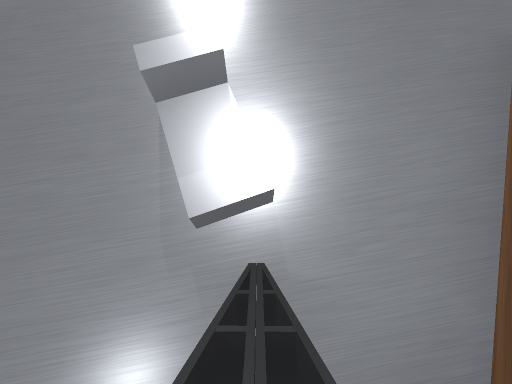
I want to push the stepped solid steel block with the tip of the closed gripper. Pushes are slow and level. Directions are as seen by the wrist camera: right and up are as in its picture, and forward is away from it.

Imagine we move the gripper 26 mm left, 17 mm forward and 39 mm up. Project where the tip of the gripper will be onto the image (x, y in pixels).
(204, 185)

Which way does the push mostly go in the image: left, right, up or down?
up

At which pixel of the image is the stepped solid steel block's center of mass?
(203, 123)

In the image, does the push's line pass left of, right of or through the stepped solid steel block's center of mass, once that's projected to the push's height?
Left of it

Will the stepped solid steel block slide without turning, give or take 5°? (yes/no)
no

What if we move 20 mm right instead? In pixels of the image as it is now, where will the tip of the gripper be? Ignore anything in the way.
(302, 271)
